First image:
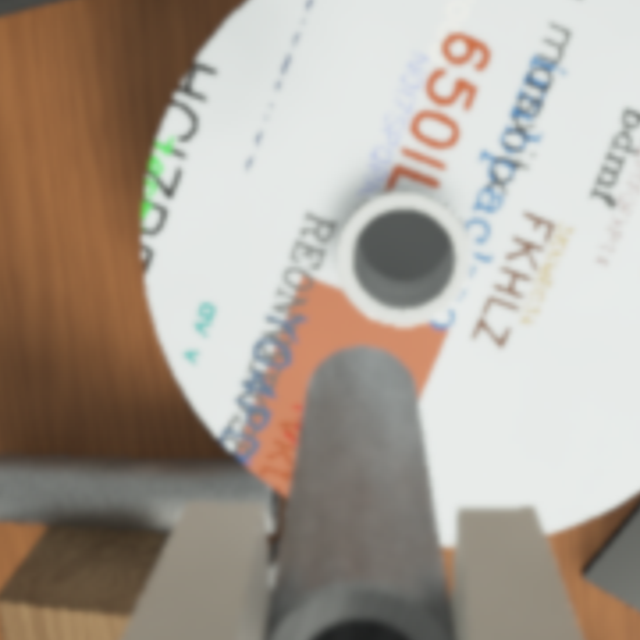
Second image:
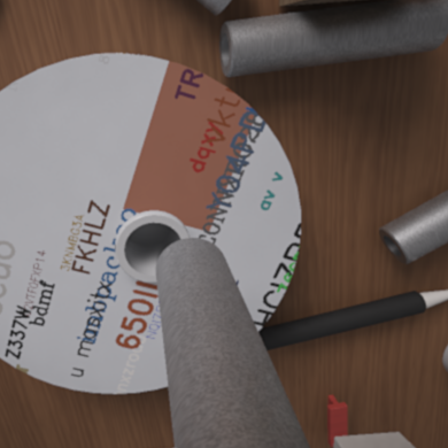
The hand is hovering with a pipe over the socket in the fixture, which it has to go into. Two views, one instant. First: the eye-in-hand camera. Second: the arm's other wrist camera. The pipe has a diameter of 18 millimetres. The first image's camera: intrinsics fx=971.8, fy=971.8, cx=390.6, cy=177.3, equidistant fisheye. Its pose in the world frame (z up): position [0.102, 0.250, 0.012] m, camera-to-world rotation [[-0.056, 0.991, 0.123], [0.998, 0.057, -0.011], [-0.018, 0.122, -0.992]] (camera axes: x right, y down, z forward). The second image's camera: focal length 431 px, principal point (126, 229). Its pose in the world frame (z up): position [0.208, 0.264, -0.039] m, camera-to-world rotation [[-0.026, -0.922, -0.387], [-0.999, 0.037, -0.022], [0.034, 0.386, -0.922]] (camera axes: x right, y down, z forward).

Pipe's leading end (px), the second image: (191, 270)
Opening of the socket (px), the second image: (153, 249)
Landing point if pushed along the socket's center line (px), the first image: (371, 326)
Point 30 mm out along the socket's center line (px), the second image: (162, 293)

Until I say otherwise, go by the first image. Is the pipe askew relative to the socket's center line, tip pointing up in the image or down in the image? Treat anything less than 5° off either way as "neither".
neither

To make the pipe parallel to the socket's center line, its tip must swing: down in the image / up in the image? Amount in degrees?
0°

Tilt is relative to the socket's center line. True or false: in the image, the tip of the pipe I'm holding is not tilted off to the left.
False

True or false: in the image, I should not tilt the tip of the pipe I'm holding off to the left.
True
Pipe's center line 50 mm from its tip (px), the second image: (235, 432)
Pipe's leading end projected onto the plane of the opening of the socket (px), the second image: (169, 211)

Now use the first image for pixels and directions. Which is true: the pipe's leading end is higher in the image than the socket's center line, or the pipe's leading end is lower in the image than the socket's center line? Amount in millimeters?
Lower, 13.9 mm

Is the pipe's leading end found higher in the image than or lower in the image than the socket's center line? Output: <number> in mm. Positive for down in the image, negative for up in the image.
+13.9
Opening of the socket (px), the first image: (403, 259)

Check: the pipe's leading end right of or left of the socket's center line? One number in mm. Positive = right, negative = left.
-6.4

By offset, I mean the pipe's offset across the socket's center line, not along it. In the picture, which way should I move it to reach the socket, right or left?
right
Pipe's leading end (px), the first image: (361, 398)
